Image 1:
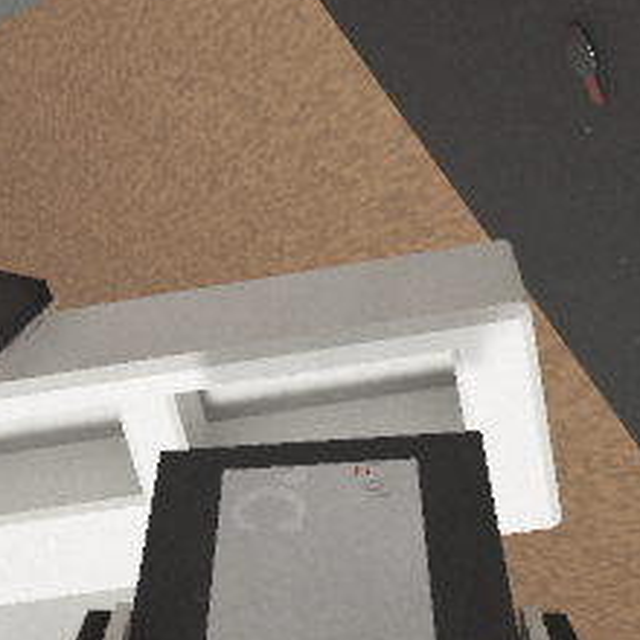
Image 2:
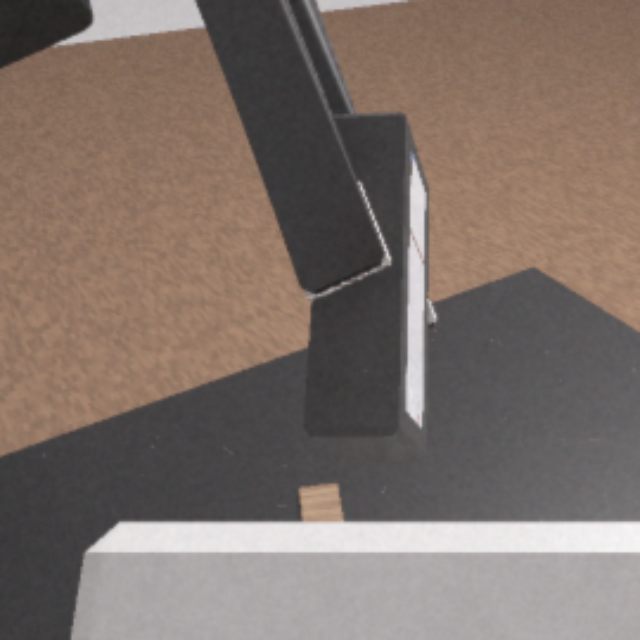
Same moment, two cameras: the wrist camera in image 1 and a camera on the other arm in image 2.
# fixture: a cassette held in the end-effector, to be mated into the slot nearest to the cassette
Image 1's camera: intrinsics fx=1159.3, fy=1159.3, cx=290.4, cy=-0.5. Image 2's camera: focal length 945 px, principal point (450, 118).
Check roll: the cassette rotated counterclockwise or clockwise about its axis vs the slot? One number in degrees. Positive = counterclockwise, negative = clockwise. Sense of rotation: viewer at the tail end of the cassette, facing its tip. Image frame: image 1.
-6
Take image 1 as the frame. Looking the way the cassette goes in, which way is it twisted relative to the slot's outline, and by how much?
Clockwise, 6°
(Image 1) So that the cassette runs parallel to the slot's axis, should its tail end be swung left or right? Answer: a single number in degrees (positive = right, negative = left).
1
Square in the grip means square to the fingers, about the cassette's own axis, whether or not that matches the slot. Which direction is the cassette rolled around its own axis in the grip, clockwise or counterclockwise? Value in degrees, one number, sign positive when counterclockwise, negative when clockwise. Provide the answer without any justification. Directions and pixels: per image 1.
5
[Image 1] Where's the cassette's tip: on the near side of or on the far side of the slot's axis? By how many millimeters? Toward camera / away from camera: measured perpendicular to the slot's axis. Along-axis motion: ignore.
Near side, 8.4 mm
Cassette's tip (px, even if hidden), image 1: (325, 483)
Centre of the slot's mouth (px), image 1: (322, 425)
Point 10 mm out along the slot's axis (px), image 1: (323, 480)
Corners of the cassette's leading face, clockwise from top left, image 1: (173, 450), (469, 431), (474, 516), (188, 533)
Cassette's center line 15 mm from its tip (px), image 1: (326, 590)
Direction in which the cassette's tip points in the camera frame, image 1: [0.02, -0.37, 0.93]
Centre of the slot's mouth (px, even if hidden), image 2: (415, 570)
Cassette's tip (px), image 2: (370, 450)
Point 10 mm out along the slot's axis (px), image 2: (416, 505)
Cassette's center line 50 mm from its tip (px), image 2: (379, 186)
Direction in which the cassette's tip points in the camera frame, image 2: [0.00, 0.90, -0.44]
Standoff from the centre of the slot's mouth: 19.1 mm
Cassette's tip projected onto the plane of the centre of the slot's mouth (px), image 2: (366, 571)
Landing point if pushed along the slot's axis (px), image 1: (323, 375)
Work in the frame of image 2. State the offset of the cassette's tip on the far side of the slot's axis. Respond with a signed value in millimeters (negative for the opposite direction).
2.1
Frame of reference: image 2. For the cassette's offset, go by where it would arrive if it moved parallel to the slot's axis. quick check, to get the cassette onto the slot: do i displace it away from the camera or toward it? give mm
toward the camera, 2.1 mm
